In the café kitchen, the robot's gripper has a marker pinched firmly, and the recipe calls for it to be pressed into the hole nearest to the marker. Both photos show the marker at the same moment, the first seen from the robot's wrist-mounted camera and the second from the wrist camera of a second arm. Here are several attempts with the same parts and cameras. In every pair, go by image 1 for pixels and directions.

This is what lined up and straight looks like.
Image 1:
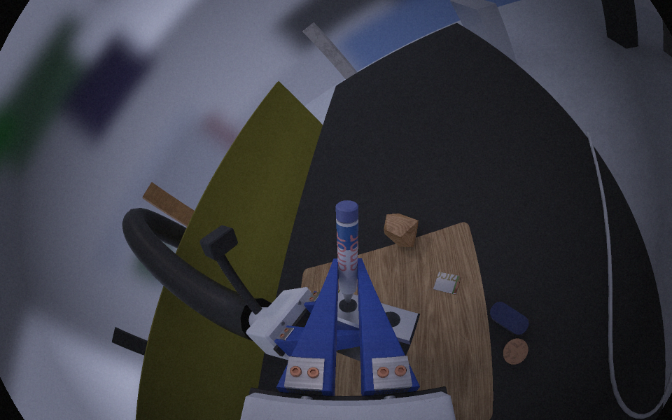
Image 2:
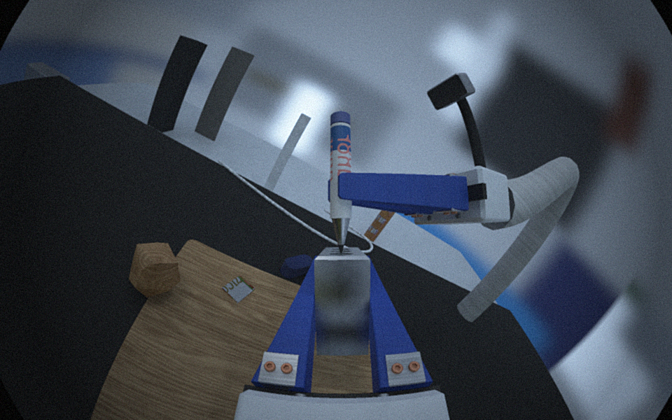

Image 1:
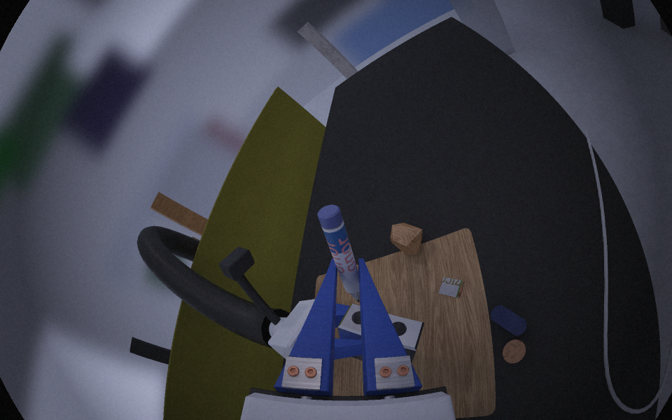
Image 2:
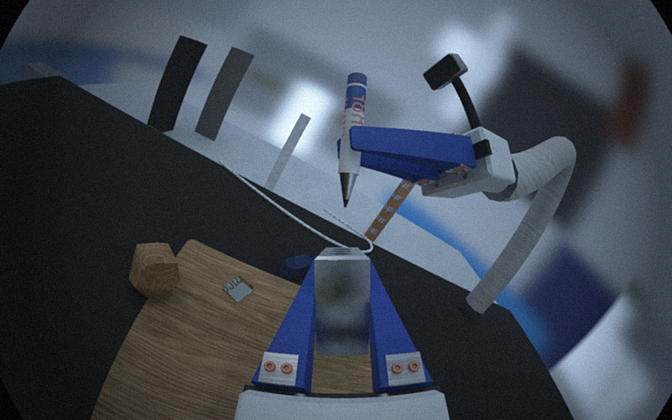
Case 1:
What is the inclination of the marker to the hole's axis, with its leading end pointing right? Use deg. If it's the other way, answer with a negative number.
8

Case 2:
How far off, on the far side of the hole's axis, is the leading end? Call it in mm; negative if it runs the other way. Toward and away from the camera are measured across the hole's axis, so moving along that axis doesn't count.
-3.0

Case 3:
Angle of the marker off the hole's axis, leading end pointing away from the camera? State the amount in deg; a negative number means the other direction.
2
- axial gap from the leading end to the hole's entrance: 30.0 mm
